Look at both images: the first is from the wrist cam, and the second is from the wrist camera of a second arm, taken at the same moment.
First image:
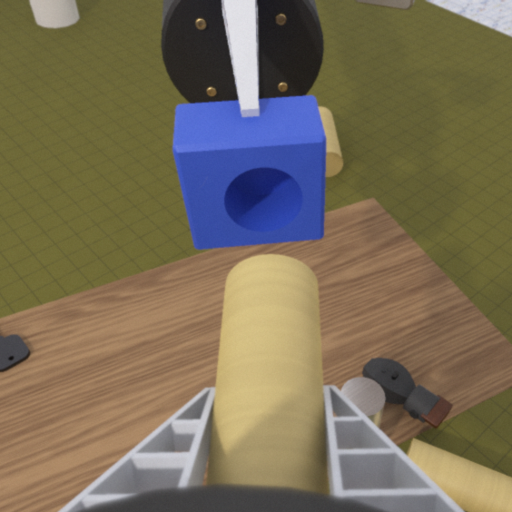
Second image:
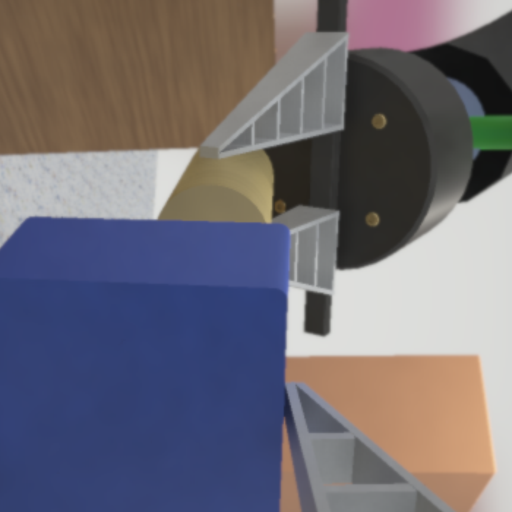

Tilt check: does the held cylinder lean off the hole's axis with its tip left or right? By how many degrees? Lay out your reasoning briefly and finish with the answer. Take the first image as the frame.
Tip at (272, 287)
50 mm back along its center line: (268, 434)
If it were straight, that would be at (287, 431)
The difference has a component of 18.9 px left
At about 3.99 px/mm, that's 18.9 / 3.99 = 4.7 mm
Its back end leans asin(4.7 / 50) = 5° that way, so its tip points right
=> right, 5 deg

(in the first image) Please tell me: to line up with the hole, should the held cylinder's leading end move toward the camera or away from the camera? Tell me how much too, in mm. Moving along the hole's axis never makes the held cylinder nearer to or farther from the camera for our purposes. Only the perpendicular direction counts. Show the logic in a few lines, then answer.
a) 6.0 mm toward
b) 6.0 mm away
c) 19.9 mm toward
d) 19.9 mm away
The first image: tip at (272, 287), hole at (263, 201)
The second image: tip at (210, 242), hole at (153, 335)
Let g be the gap along the axis, d the offset away from the first image's camera, and s the offset to the right in the first image
s ≈ -0.3 mm
In the first image it looks 26.2 mm out along the axis: 0.61 g + 0.8 d = 26.2
In the second image it looks 5.8 mm across the axis (right is positive): -0.95 d - 0.3 s = 5.8
Solving: g = 50.8 mm, d = -6.0 mm
=> b
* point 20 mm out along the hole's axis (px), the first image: (267, 236)
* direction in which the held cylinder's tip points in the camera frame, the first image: [-0.02, -0.78, 0.63]
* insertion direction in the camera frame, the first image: [-0.11, -0.76, 0.64]
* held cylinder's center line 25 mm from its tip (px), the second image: (218, 218)
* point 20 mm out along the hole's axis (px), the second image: (168, 292)
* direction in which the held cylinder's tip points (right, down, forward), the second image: [-0.11, 0.32, -0.94]
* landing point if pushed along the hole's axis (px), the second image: (184, 338)
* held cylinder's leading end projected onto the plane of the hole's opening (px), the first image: (261, 188)
